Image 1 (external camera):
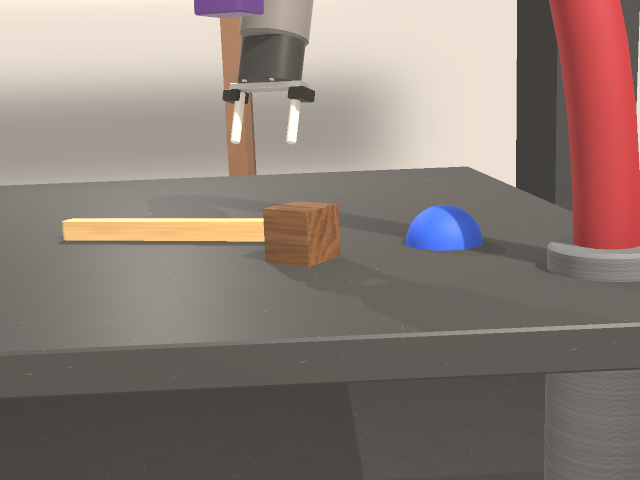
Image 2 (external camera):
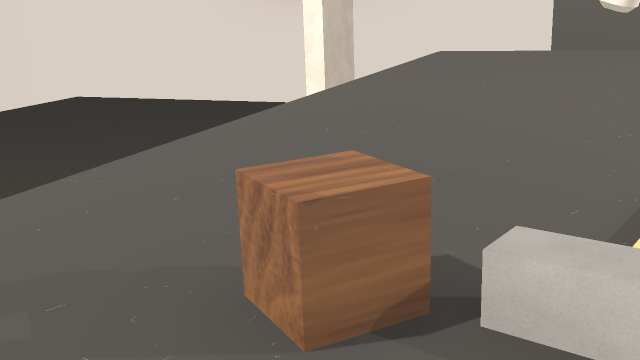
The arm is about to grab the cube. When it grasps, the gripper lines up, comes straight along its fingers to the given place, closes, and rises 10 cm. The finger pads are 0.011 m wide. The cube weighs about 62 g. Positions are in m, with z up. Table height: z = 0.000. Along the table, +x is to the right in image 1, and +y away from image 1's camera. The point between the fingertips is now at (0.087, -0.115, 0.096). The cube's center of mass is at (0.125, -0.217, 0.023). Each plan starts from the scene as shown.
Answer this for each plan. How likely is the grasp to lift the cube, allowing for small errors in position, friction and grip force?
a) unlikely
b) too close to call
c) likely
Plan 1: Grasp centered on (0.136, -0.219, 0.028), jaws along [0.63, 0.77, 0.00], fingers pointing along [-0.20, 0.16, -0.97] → c
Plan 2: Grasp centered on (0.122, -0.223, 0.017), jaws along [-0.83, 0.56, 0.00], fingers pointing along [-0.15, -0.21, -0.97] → c
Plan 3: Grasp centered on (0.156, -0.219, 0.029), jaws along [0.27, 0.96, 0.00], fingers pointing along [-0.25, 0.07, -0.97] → a
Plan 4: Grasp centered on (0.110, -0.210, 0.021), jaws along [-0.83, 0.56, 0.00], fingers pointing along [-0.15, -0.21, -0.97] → a
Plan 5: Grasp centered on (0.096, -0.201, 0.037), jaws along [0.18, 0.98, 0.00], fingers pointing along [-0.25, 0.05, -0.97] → a
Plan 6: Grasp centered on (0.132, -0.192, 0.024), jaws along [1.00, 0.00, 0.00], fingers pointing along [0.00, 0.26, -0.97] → a
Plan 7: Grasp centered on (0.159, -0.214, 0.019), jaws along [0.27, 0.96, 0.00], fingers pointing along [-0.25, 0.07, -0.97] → a
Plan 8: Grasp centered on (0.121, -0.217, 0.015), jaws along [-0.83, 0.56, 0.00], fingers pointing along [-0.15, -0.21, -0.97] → c
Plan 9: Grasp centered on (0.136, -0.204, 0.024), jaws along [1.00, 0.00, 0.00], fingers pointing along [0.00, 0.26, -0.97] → a
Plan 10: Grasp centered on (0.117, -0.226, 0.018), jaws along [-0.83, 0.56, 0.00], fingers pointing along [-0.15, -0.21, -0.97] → c
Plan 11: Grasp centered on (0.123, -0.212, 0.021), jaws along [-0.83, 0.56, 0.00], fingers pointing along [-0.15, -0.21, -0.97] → c
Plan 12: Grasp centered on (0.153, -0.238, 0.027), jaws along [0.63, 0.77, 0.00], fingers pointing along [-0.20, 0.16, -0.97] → a
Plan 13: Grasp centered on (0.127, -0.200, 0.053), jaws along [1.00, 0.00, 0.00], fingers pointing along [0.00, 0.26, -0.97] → a
